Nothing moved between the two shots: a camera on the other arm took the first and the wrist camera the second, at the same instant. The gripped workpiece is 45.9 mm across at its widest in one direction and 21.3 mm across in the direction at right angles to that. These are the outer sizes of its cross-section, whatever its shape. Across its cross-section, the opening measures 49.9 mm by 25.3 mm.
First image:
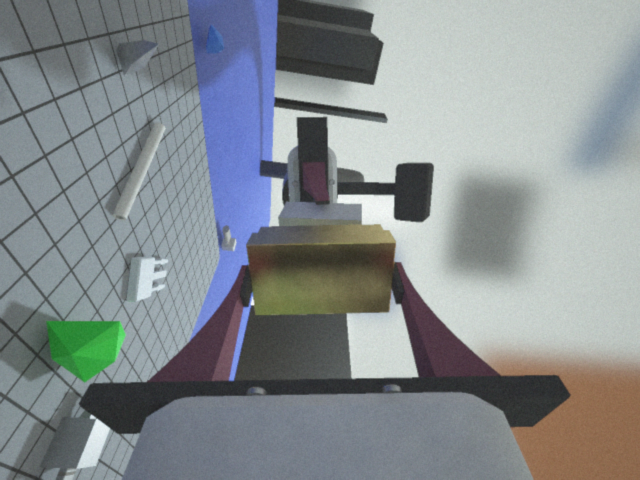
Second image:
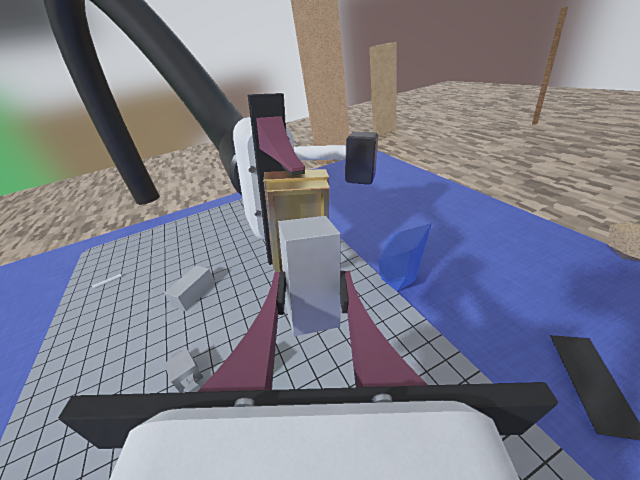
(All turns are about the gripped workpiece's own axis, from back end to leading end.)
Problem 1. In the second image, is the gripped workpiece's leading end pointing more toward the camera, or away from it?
away

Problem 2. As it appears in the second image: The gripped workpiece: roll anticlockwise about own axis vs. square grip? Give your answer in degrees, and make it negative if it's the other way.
2
